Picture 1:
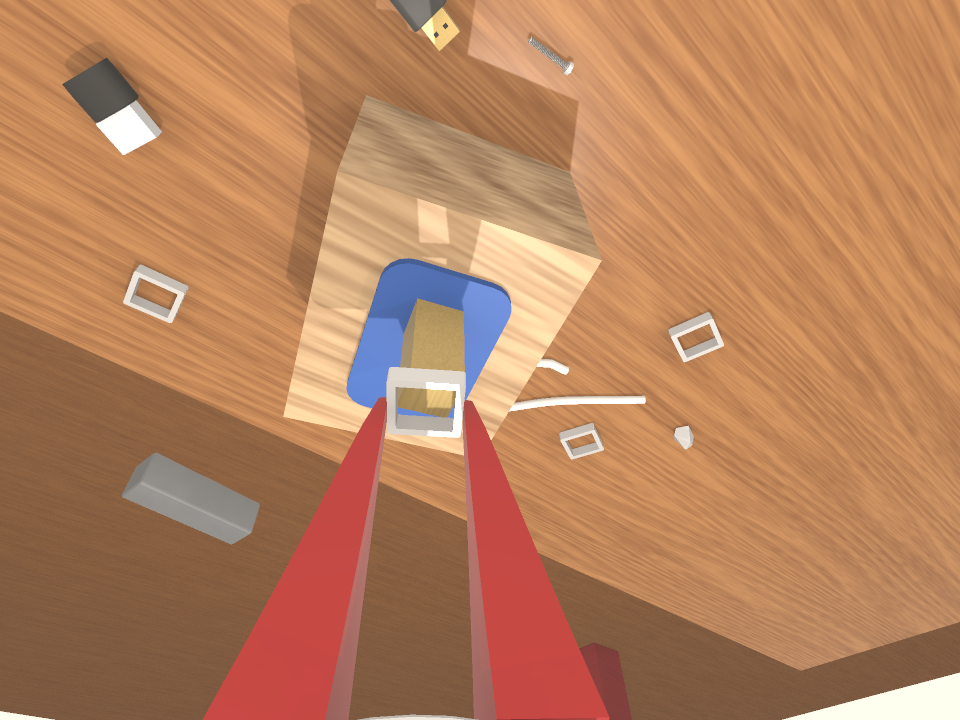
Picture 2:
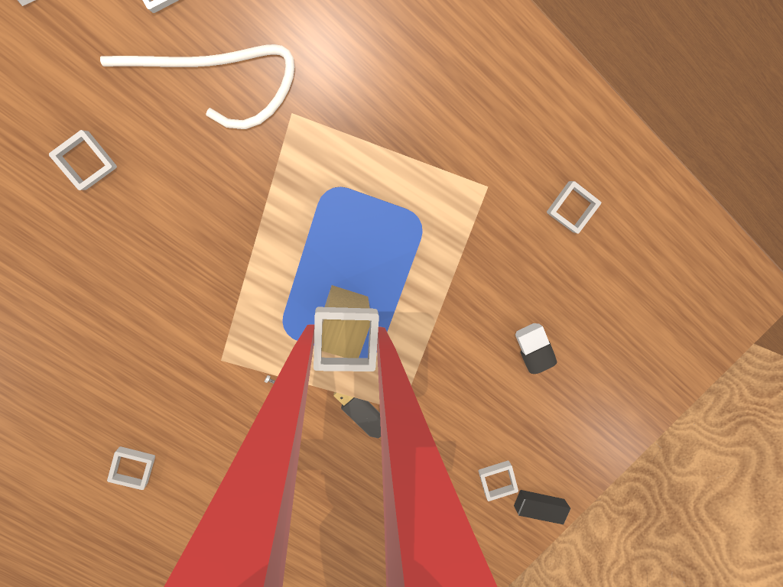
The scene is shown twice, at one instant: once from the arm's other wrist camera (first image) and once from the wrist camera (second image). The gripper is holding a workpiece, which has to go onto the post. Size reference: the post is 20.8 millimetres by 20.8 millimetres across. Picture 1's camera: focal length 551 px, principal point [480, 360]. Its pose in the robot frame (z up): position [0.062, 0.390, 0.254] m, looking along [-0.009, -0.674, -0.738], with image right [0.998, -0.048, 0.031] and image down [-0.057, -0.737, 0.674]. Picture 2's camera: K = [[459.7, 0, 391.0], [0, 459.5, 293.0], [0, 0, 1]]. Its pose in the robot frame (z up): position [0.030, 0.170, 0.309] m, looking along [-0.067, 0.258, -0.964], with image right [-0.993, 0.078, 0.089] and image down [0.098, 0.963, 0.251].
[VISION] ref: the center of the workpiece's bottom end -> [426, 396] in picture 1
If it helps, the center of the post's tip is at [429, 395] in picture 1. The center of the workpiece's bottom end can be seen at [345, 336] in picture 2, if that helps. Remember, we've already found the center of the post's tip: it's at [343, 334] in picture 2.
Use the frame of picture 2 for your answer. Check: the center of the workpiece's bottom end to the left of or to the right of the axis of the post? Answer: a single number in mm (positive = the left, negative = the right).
-1.2

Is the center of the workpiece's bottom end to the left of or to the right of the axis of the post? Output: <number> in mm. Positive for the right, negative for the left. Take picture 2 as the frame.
1.2

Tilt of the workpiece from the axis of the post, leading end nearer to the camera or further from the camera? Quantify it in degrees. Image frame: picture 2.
Nearer, 2 degrees

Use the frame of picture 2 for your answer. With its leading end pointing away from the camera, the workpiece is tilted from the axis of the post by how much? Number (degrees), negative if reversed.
-2

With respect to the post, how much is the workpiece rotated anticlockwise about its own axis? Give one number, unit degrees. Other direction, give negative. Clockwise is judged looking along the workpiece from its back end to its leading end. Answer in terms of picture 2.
16

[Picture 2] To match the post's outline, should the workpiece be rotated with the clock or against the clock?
with
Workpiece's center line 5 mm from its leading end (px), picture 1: [425, 405]
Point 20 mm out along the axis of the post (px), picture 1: [427, 436]
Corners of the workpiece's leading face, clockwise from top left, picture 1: [388, 366], [466, 371], [460, 424], [389, 419]
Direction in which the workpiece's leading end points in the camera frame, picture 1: [-0.01, -0.64, 0.77]
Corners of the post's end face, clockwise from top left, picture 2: [328, 307], [371, 321], [357, 361], [314, 348]
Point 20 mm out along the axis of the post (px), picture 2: [342, 351]
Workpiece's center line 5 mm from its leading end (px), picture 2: [345, 340]
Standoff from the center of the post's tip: 1.0 mm
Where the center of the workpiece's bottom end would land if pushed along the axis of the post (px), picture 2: [345, 335]
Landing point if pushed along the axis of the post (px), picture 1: [426, 394]

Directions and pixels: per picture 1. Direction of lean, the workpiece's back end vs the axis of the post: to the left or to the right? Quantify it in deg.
Left, 1 degree
